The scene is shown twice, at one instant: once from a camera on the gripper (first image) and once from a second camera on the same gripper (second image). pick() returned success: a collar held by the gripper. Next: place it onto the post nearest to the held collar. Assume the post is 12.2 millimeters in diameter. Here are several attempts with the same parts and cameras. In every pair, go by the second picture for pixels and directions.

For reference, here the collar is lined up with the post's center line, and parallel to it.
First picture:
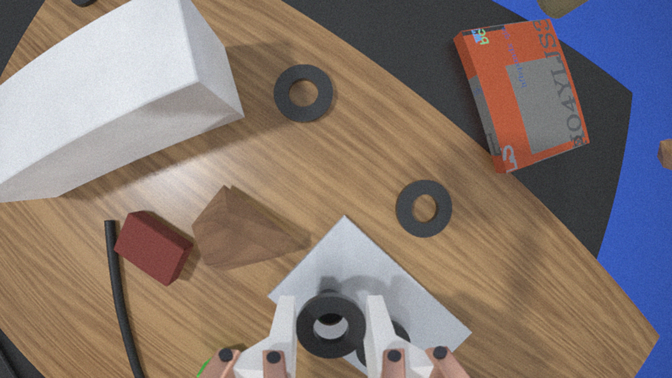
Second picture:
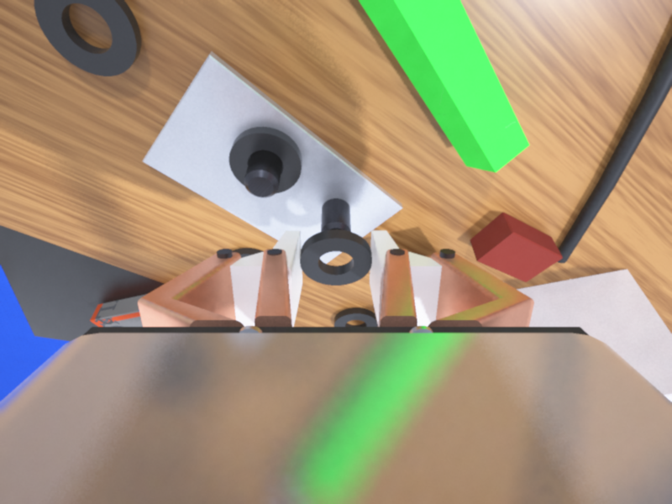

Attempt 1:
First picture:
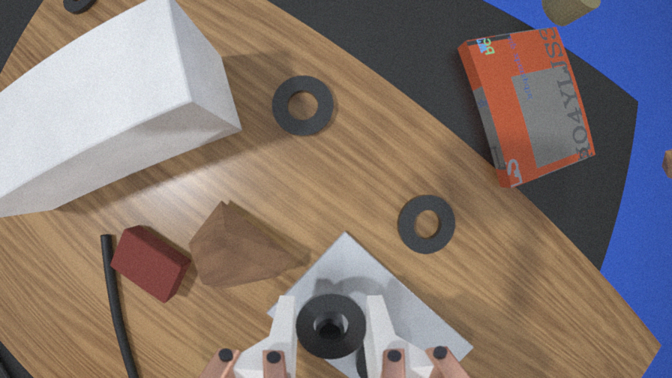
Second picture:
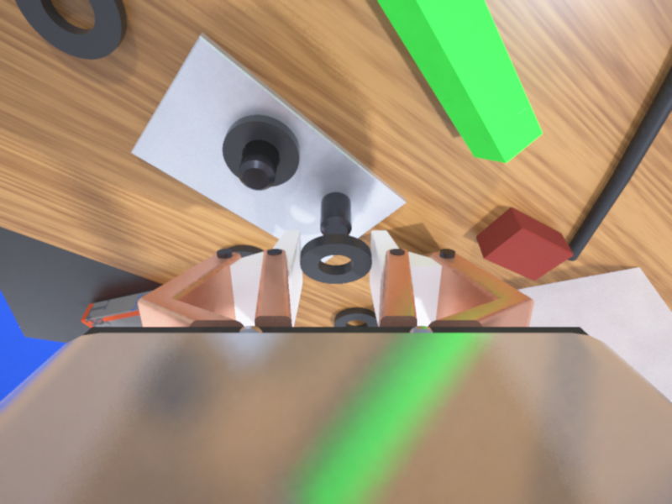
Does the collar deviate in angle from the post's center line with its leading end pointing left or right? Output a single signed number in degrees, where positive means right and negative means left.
0
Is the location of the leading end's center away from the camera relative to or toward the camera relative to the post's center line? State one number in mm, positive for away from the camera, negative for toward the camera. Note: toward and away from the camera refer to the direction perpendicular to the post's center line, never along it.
6.9
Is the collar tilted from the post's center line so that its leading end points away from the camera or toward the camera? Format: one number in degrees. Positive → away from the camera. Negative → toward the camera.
-7
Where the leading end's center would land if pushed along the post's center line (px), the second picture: [335, 244]
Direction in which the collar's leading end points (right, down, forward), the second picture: [-0.01, -0.81, 0.58]

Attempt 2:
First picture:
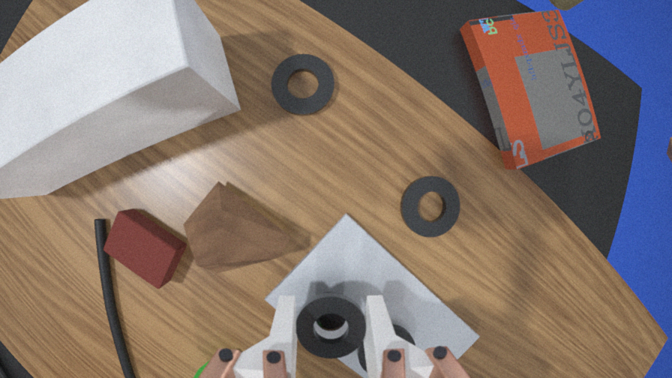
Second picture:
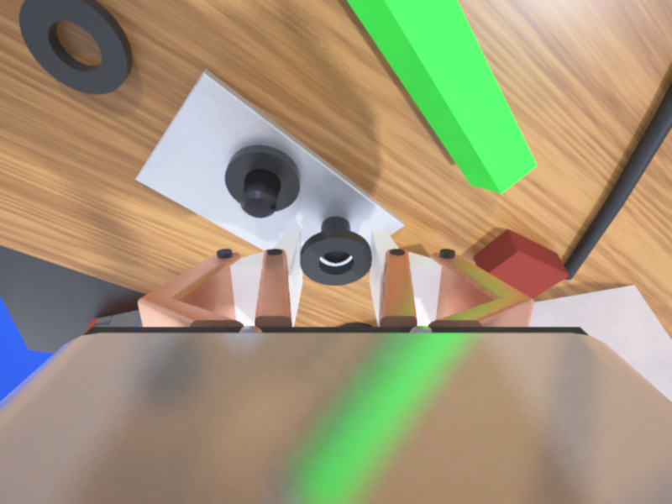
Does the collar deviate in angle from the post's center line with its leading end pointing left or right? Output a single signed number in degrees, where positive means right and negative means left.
-2
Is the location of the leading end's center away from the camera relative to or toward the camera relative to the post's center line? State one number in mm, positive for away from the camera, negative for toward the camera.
-1.8
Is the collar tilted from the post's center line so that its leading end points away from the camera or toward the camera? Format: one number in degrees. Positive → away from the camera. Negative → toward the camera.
1
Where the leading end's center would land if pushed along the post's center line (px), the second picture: [335, 253]
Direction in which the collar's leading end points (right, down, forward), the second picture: [-0.04, -0.73, 0.68]

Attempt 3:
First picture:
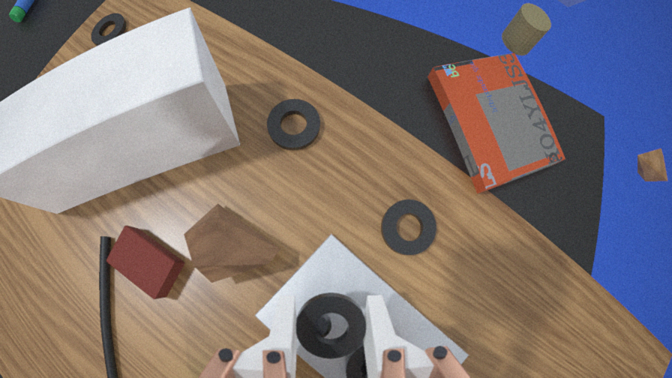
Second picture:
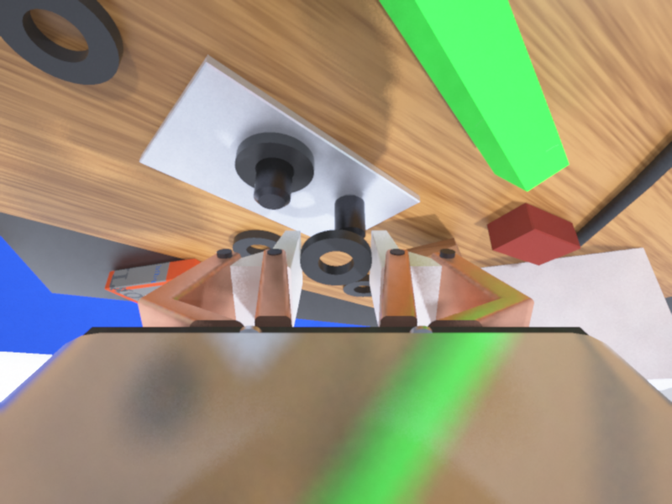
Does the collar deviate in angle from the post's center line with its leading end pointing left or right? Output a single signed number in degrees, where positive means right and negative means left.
-1
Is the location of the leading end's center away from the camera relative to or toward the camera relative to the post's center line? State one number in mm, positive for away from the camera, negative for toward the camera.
1.6
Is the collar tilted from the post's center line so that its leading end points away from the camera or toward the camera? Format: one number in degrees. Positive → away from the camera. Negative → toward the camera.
15
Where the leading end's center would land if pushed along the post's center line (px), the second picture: [336, 241]
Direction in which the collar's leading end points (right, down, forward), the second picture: [0.00, -0.74, 0.68]
